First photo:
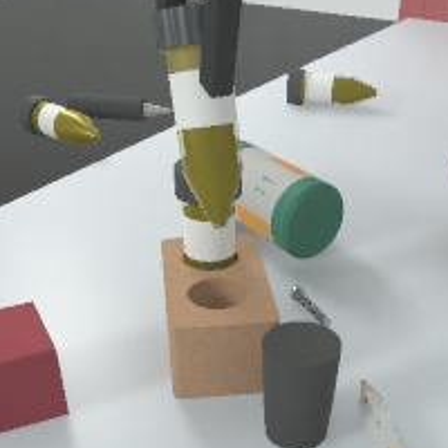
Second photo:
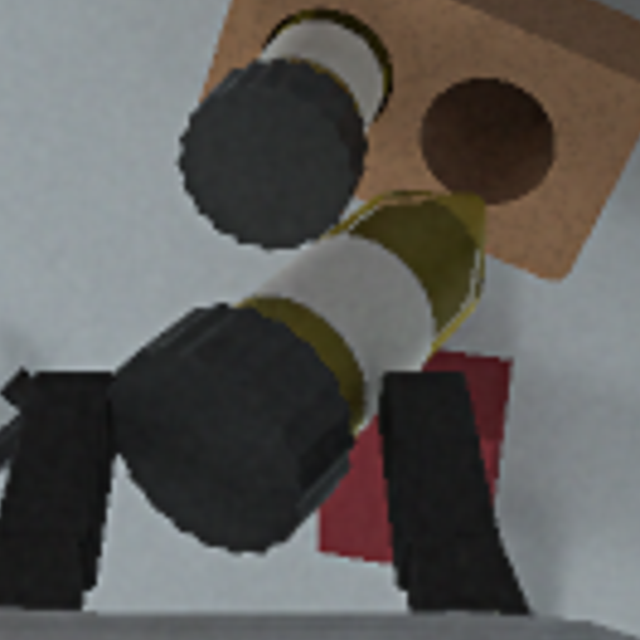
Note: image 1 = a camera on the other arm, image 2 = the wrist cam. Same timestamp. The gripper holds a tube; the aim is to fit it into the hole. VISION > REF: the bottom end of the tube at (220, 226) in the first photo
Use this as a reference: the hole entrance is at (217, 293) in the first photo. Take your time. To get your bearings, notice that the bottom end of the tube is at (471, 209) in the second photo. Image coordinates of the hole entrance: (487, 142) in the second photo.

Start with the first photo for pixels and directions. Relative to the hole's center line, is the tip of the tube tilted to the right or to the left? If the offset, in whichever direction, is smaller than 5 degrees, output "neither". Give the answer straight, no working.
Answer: Right

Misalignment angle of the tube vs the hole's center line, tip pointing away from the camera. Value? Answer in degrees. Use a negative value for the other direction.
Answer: -16

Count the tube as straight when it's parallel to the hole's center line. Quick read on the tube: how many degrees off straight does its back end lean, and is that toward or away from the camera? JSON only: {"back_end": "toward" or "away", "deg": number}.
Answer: {"back_end": "away", "deg": 16}

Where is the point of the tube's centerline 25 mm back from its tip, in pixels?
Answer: (210, 150)

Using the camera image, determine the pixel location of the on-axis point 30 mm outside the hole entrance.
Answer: (215, 216)

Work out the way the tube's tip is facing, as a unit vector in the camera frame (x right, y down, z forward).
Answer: [0.11, 0.92, 0.38]

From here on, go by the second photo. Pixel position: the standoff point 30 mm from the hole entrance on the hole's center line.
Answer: (463, 228)

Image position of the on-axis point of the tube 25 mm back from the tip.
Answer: (390, 284)

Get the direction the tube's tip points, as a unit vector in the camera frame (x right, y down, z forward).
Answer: [0.55, -0.42, 0.73]

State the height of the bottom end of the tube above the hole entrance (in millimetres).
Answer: 26.5

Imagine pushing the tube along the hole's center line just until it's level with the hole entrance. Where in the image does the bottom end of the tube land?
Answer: (492, 135)

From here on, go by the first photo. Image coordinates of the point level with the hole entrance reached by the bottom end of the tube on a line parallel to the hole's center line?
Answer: (221, 293)
